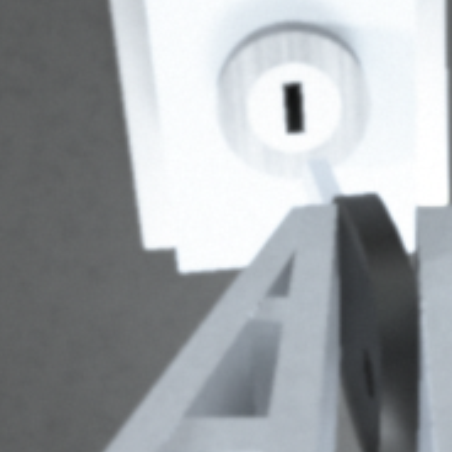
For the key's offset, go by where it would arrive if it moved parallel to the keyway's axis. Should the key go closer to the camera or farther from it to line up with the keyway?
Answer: Farther
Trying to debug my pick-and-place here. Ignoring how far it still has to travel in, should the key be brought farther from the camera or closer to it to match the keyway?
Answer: Farther
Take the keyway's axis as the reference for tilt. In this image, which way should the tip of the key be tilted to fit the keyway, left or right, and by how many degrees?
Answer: Right, 6.4 degrees
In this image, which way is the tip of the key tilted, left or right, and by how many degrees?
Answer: Left, 6.4 degrees
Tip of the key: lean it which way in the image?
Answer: Right
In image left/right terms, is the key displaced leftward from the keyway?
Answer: No
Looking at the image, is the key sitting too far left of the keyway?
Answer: No
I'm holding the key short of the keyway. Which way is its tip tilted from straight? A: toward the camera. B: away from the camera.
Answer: A
